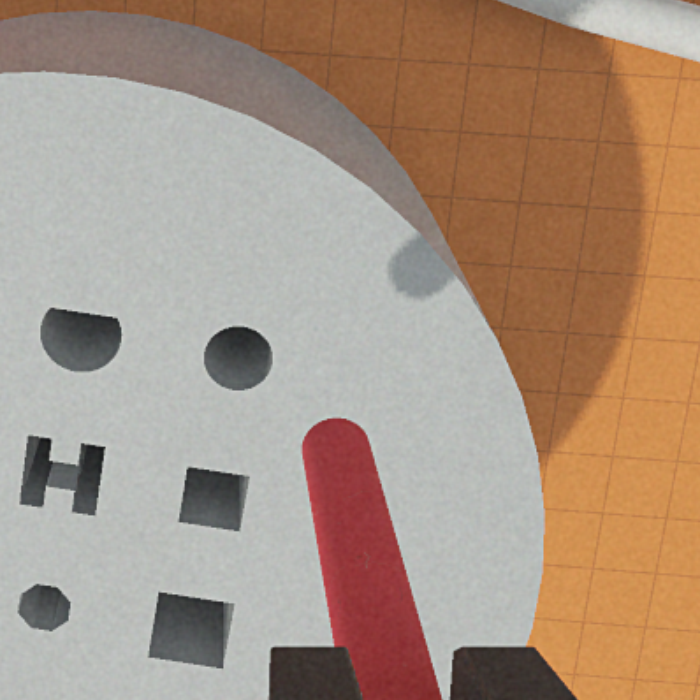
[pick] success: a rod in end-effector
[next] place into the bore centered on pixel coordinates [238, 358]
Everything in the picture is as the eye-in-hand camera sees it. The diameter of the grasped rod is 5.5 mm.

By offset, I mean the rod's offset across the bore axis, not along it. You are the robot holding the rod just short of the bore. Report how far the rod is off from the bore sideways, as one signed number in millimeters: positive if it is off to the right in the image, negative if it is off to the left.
+7.8 mm

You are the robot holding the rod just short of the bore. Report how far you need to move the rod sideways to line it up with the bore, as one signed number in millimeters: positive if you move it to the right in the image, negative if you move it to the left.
-7.8 mm

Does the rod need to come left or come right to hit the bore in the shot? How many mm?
Left, 7.8 mm

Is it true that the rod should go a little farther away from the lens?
No

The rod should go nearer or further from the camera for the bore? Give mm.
Nearer, 0.9 mm.
